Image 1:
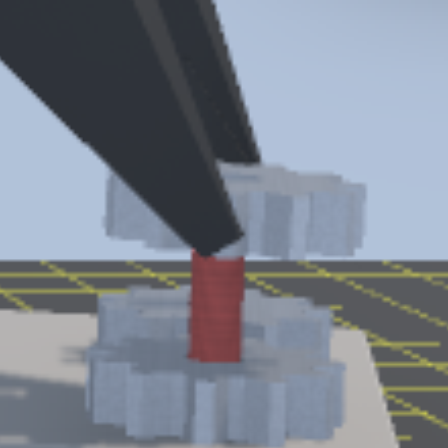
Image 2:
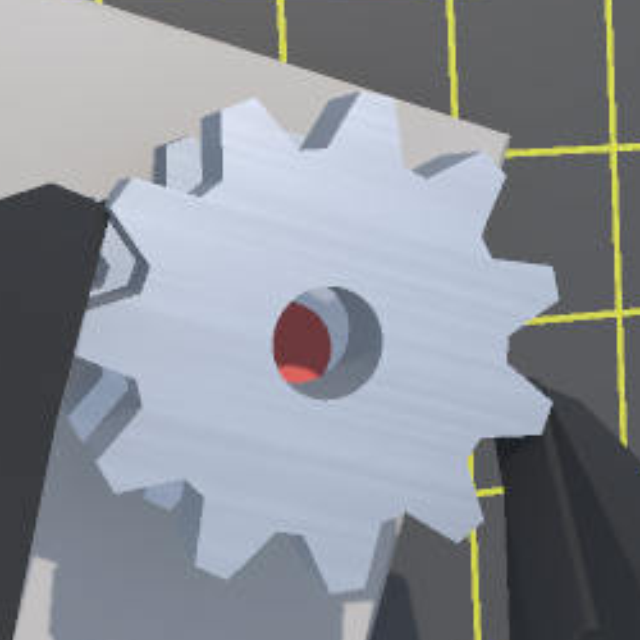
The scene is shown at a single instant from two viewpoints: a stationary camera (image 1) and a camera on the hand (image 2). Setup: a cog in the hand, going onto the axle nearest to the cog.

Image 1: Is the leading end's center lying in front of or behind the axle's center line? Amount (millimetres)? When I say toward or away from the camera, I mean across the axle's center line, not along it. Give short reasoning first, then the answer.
Image 1: leading end at (231, 239), axle at (218, 252)
Image 2: leading end at (298, 330), axle at (286, 349)
Let g be the gap along the axis, d the offset away from image 1's camera, and s the offset to the right in image 1
s ≈ 2.2 mm
In image 1 it looks 2.4 mm out along the axis: 0.99 g + 0.15 d = 2.4
In image 2 it looks 0.1 mm out along the axis: 0.26 g - 0.93 d - 0.26 s = 0.1
Solving: g = 2.4 mm, d = 0.0 mm
So: 0.0 mm
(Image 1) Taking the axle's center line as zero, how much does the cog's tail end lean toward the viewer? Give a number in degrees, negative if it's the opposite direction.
0
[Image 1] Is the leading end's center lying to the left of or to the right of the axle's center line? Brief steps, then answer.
Leading end at (231, 239), axle at (218, 252)
Gap along the axis ≈ 2.4 mm
Pushed straight on, it lands at (231, 252)
Its miss has a component of 12.7 px to the right
Scale that way ≈ 5.81 px/mm
Offset = 12.7 / 5.81 = 2.2 mm
So: Right
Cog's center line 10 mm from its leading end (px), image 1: (235, 182)
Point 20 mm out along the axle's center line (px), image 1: (222, 138)
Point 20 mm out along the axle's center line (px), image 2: (339, 381)
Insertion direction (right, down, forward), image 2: [-0.24, -0.06, 0.97]
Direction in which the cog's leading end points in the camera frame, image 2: [-0.25, -0.04, 0.97]
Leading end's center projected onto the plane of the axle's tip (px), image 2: (293, 327)
